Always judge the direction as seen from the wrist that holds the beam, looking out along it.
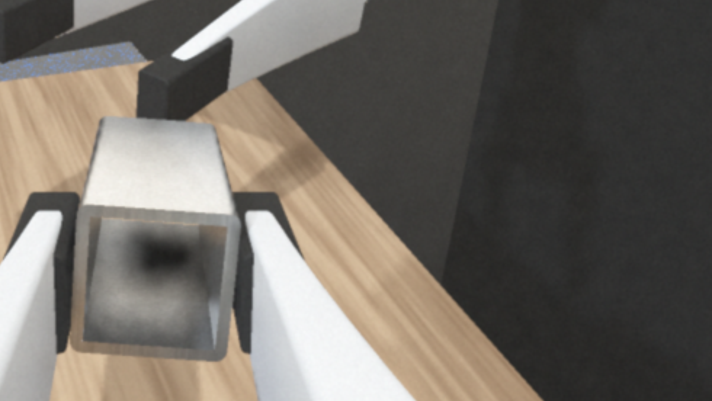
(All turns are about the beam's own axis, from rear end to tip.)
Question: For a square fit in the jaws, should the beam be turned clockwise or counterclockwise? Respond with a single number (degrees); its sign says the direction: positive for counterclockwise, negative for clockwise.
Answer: 4
